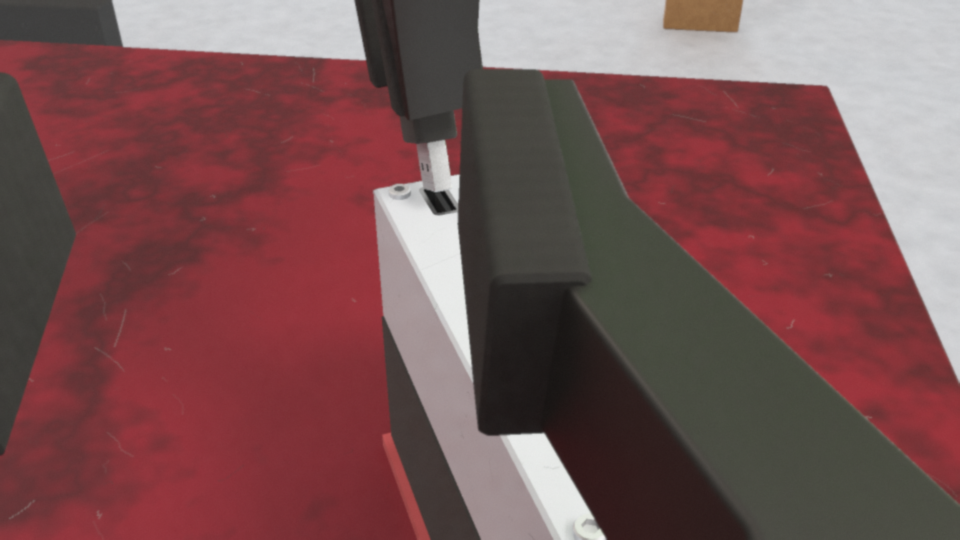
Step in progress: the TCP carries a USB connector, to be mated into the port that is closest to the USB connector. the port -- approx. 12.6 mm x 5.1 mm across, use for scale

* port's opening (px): (439, 199)
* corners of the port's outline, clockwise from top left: (422, 189), (441, 186), (457, 210), (437, 213)
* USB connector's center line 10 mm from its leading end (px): (431, 148)
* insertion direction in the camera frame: [0.00, 0.82, 0.57]
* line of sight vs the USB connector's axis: 83.5°
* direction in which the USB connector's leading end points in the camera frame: [0.14, 0.97, 0.21]
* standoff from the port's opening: 4.1 mm
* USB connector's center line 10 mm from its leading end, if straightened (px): (436, 152)
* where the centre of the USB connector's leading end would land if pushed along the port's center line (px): (438, 203)
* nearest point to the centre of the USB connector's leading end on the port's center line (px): (439, 185)
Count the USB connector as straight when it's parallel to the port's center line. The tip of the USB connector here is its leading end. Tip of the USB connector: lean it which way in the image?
Left
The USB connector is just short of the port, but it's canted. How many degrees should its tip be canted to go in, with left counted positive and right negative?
+7.0°
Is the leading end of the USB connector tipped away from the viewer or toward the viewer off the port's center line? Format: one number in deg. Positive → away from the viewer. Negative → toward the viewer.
-23.1
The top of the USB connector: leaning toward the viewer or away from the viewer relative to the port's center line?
away
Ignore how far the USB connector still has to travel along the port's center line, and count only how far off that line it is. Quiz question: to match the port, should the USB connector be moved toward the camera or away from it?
Away from it
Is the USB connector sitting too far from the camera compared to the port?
No
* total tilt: 24.0°
